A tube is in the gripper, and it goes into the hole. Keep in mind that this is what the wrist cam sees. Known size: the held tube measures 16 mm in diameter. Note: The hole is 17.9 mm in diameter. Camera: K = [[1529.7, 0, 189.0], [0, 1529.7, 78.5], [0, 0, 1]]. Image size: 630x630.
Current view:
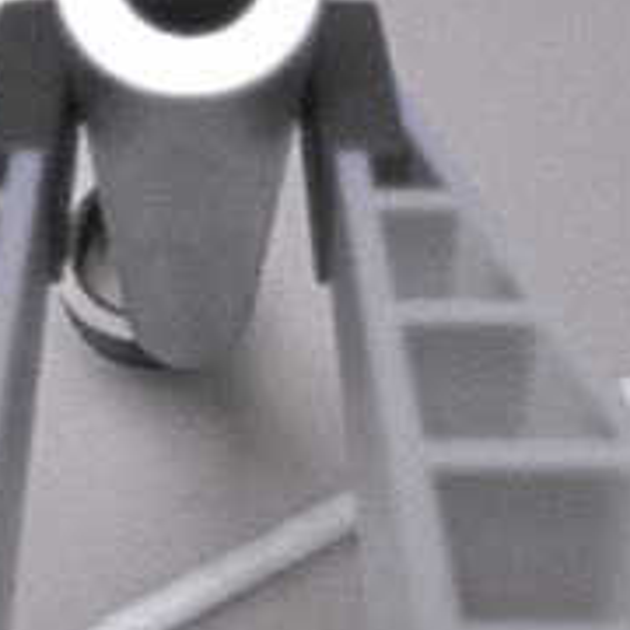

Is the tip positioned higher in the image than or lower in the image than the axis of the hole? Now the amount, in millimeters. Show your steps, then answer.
Tip at [189, 302], hole at [143, 243]
Gap along the axis ≈ 9.6 mm
Pushed straight in, it lands at [189, 316]
Its miss has a component of 73.5 px down in the image
Scale that way ≈ 7.62 px/mm
Offset = 73.5 / 7.62 = 9.6 mm
So: 9.6 mm lower
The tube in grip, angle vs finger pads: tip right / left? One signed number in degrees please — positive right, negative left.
0
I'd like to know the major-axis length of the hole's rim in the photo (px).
137
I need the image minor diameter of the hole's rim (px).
133
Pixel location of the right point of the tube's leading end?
[254, 302]
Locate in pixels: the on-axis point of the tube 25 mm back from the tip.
[189, 258]
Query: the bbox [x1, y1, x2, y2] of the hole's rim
[75, 177, 211, 311]
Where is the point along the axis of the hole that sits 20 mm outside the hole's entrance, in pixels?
[138, 205]
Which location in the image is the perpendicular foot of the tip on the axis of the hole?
[141, 225]
